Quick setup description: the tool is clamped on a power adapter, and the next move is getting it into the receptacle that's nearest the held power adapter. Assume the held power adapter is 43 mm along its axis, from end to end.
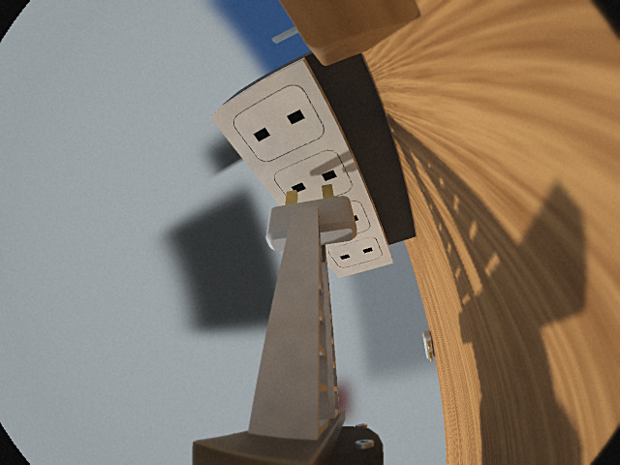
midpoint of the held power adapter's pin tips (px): (309, 189)
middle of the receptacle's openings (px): (313, 181)
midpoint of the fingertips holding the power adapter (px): (310, 223)
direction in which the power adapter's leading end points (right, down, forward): [-0.02, -0.71, 0.70]
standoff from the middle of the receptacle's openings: 7.8 mm
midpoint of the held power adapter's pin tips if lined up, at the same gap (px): (313, 189)
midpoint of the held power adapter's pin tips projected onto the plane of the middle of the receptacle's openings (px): (309, 182)
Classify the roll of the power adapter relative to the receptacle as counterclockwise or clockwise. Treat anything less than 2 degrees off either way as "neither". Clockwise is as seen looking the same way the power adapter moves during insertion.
clockwise
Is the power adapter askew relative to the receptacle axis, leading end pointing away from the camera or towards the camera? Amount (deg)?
away, 3.2 degrees
